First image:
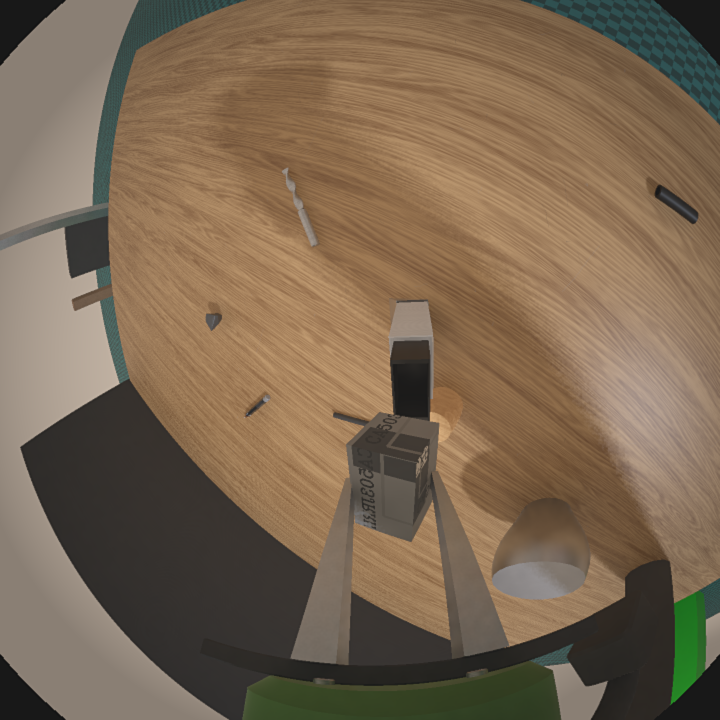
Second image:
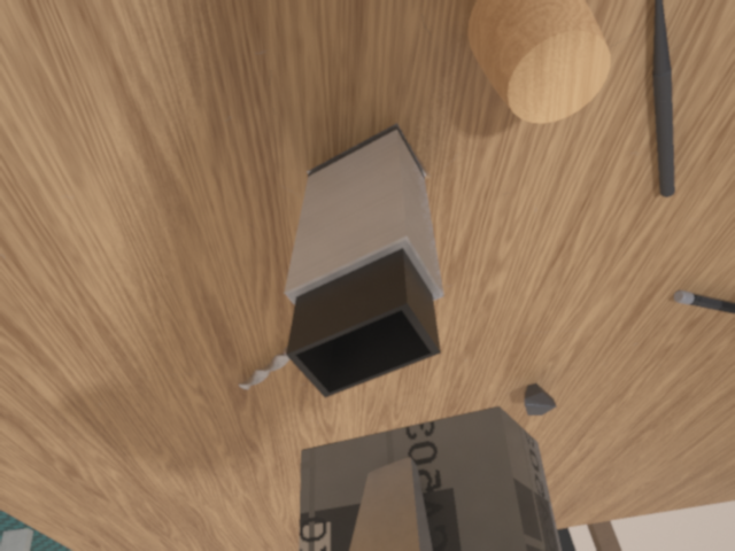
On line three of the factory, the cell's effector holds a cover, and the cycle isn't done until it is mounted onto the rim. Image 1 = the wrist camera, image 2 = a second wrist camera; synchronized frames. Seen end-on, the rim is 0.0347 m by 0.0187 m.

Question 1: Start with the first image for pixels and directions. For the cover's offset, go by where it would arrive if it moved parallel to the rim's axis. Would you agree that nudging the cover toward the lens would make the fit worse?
No
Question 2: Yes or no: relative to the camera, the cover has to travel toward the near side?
Yes
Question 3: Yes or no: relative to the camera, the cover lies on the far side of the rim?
Yes
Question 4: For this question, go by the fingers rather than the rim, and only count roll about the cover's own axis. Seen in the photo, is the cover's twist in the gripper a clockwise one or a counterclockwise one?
It's a clockwise twist.
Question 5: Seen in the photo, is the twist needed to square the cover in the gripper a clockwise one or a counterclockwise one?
It's a counterclockwise twist.
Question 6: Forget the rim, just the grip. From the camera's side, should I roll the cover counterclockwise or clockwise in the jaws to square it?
counterclockwise
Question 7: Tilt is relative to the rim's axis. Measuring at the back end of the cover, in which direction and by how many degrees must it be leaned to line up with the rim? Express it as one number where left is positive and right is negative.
-19.2°
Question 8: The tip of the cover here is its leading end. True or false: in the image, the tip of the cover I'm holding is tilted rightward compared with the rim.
True
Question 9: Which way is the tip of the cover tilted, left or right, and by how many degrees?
Right, 19.2 degrees
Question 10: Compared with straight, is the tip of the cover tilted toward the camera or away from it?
The tip is tilted 6.2° away from the camera.
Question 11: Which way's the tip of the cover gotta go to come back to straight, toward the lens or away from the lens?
Toward
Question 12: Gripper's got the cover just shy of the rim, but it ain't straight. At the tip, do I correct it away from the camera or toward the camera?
Toward
